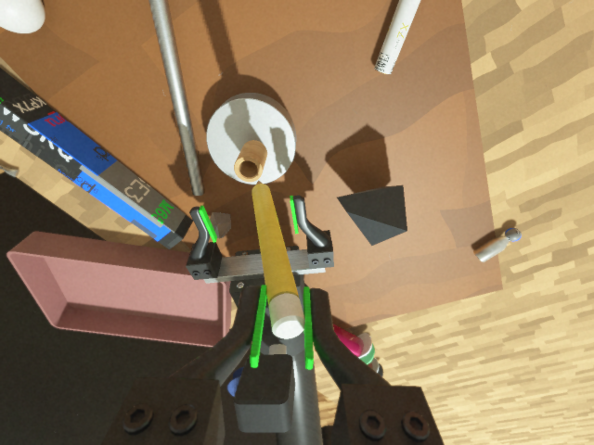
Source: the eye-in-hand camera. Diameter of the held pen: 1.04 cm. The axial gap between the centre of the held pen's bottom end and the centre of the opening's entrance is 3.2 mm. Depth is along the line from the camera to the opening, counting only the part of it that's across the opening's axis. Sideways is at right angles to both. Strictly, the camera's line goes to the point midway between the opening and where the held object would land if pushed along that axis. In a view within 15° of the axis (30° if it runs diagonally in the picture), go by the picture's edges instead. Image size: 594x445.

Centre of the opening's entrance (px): (248, 169)
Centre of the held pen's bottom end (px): (258, 181)
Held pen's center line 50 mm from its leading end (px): (268, 225)
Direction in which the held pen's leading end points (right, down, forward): [-0.20, -0.54, 0.82]
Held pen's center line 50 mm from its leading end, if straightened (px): (243, 232)
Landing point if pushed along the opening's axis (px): (259, 178)
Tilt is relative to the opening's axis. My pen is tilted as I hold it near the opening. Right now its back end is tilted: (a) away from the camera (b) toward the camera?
b
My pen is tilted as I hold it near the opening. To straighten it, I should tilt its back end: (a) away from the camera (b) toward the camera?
a
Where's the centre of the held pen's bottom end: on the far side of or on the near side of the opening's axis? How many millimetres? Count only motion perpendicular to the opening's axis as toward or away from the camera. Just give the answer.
Far side, 2.9 mm
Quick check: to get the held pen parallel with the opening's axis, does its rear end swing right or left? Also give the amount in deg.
Left, 11 degrees
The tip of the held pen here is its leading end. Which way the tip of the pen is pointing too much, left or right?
It points too much to the left.
